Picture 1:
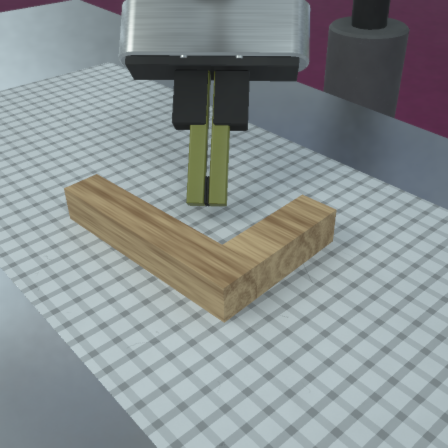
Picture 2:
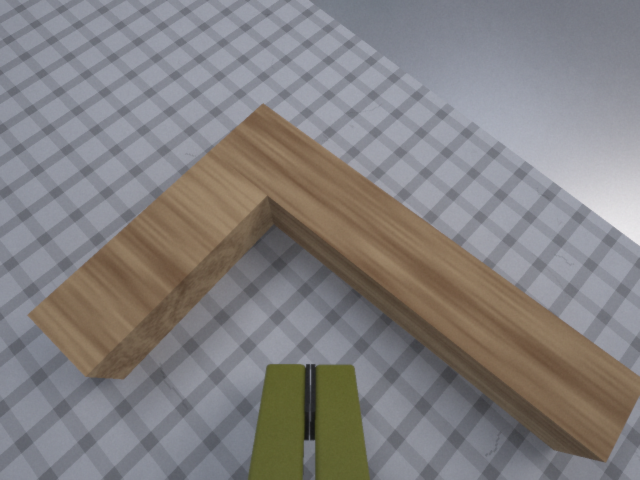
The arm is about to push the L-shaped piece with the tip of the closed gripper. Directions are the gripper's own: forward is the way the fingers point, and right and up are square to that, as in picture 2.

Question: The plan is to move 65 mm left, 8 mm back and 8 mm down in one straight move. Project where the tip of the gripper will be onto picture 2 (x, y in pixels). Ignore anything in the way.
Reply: (61, 421)

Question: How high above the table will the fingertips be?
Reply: 13 mm

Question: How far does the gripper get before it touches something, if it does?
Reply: All the way

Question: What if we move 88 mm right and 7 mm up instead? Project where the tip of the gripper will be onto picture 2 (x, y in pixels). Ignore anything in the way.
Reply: (632, 358)

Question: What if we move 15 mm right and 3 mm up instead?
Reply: (365, 369)

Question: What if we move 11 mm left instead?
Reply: (272, 377)
